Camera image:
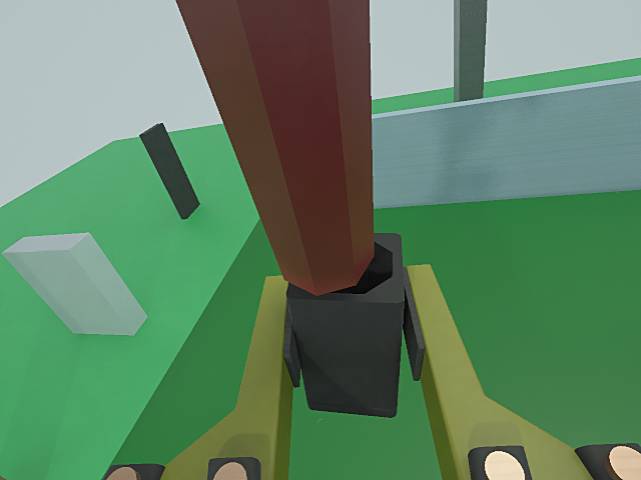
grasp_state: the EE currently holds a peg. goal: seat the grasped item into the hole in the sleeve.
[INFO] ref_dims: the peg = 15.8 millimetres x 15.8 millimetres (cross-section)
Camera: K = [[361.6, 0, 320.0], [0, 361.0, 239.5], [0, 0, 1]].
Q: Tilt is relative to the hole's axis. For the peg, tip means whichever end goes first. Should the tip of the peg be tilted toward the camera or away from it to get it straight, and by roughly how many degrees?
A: Toward the camera, 16°
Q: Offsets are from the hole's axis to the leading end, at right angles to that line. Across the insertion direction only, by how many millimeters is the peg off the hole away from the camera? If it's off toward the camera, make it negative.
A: -3.3 mm
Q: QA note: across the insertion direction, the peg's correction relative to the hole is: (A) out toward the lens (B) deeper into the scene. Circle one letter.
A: B
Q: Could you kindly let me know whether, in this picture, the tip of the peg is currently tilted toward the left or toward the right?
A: The tip is tilted toward the right.
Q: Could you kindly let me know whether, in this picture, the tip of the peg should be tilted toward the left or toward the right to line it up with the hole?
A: The tip should be tilted toward the left.
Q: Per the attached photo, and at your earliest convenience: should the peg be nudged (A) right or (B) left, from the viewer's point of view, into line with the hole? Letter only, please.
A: A
